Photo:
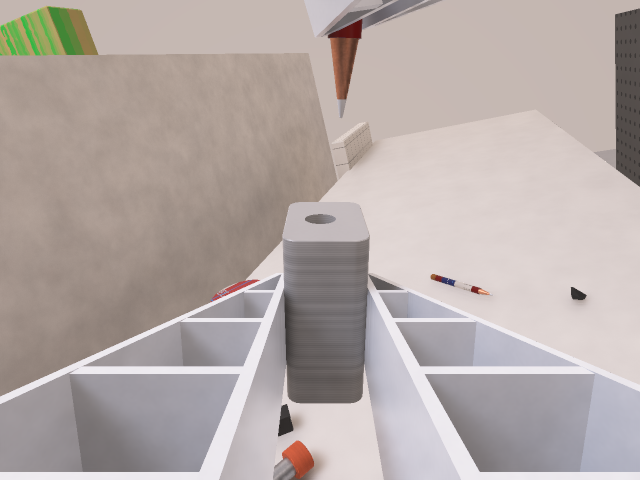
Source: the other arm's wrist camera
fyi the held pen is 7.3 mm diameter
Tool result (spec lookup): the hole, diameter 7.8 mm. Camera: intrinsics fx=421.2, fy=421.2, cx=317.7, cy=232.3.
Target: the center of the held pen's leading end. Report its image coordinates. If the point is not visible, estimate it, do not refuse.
(340, 118)
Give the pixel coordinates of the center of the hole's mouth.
(320, 218)
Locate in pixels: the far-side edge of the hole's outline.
(320, 214)
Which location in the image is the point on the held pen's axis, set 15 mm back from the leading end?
(344, 47)
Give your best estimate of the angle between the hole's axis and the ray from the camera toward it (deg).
72°
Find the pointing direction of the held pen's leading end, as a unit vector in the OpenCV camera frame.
[-0.03, 0.92, 0.38]
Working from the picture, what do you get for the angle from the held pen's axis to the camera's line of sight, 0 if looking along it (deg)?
83°
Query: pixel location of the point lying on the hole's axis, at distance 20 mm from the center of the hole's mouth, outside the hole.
(320, 136)
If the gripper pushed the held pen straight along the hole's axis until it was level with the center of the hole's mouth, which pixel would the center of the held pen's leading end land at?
(339, 216)
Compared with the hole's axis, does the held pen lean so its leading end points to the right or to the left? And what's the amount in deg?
left, 2°
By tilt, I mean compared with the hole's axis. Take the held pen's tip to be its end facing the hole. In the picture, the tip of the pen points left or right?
left
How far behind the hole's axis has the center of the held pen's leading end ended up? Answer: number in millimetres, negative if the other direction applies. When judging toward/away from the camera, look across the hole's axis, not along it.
2.3
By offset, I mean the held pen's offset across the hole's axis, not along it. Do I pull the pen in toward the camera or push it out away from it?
Pull it in toward the camera, 2.3 mm.
